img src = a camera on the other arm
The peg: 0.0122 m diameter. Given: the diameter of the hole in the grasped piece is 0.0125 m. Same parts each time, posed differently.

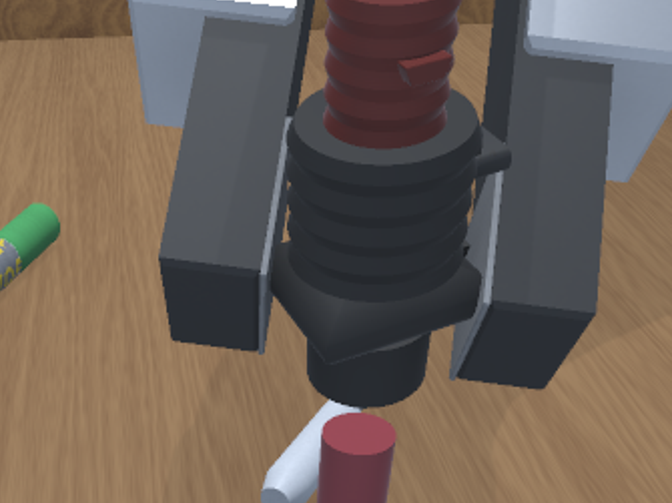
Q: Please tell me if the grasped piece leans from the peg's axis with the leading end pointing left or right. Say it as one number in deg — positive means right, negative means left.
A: 2
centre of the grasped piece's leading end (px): (365, 369)
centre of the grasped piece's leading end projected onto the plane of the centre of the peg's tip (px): (357, 441)

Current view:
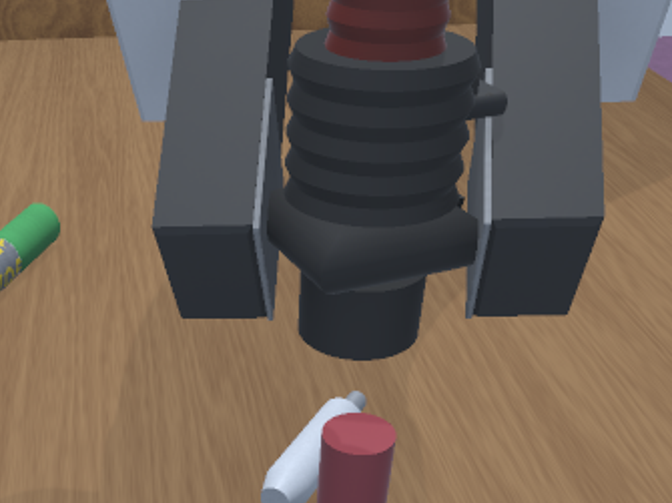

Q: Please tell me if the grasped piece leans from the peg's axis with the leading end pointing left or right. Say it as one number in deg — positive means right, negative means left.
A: 0
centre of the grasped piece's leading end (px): (357, 331)
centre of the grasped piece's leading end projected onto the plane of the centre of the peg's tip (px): (347, 432)

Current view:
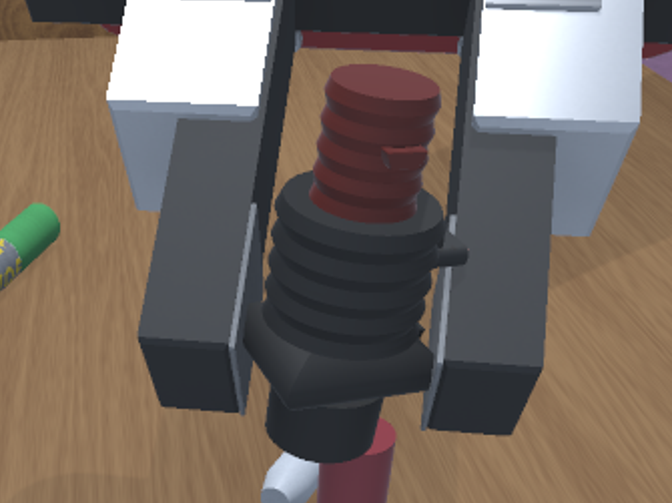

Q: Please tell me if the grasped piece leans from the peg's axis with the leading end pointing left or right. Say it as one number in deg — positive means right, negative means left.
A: -6
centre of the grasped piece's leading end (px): (319, 431)
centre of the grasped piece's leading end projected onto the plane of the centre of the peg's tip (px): (318, 436)

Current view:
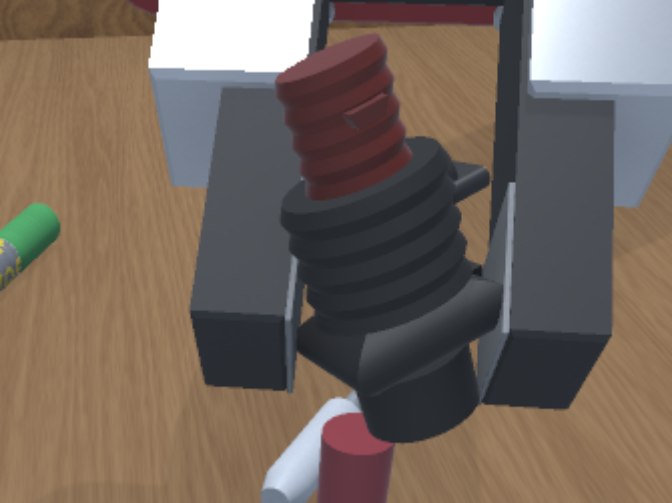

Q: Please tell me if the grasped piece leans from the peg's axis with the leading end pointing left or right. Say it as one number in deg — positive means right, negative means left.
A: 21
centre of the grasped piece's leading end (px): (422, 411)
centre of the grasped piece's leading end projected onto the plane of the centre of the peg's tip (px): (417, 442)

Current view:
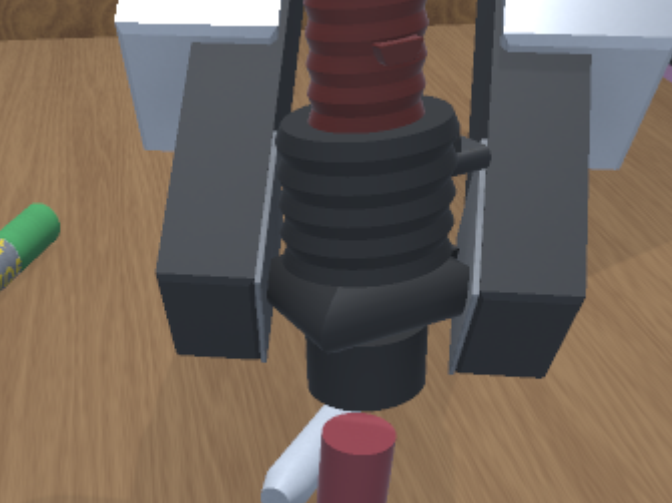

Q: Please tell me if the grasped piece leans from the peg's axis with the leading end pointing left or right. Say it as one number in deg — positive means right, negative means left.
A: 6
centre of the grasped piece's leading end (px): (365, 382)
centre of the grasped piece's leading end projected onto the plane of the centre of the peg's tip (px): (359, 441)

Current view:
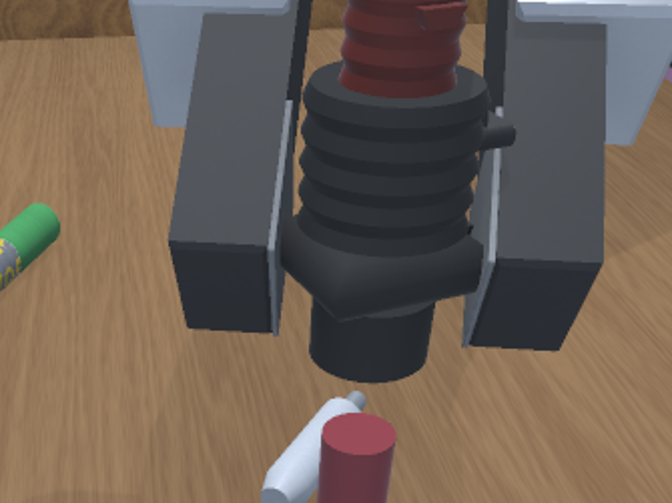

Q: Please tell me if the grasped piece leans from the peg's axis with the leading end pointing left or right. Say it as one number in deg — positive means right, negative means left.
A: 0
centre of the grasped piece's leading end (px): (367, 353)
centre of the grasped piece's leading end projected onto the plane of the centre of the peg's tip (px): (358, 432)

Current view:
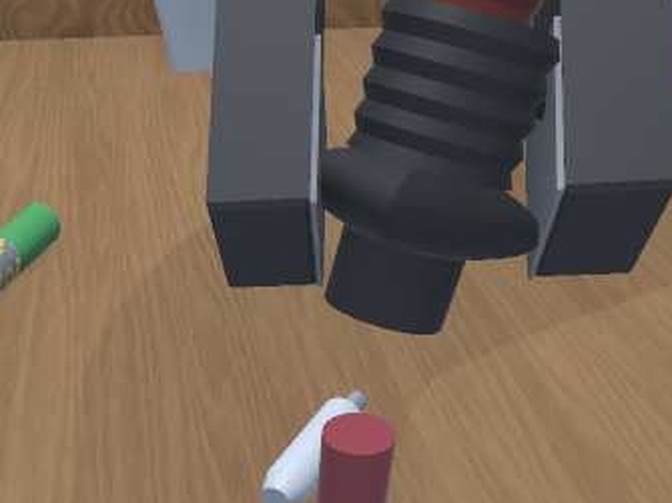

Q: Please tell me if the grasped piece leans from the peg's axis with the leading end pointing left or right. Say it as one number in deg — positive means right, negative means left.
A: -11
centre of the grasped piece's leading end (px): (382, 313)
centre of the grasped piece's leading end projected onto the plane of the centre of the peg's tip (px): (367, 434)

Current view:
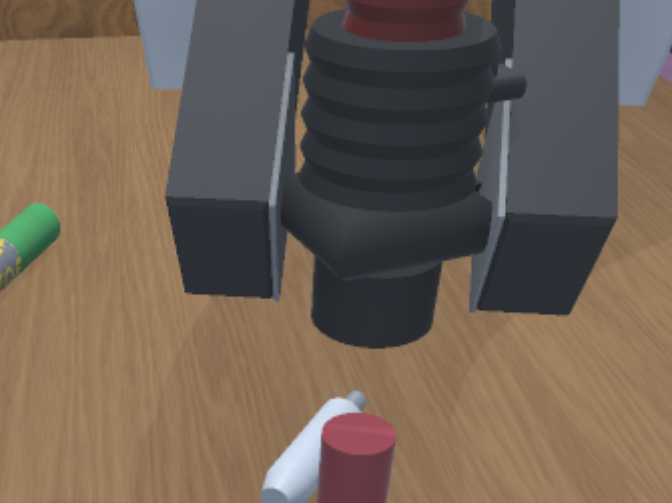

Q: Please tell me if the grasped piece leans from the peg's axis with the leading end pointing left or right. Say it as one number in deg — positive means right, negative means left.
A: 0
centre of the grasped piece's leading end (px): (371, 319)
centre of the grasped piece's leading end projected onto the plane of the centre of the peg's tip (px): (358, 433)
